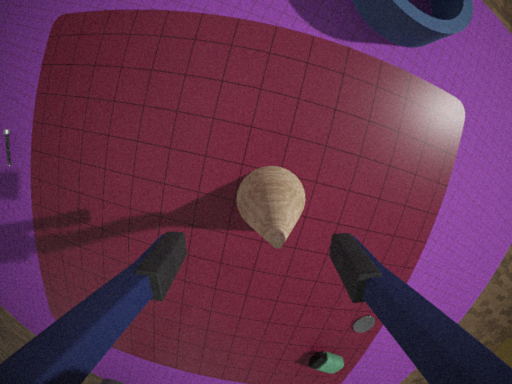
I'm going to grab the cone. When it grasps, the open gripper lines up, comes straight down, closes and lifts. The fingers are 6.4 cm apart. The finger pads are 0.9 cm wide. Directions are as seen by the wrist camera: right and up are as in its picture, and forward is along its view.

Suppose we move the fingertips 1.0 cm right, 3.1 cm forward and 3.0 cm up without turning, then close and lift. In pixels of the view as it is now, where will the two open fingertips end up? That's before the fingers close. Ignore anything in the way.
(218, 180) and (332, 181)

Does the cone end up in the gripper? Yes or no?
No
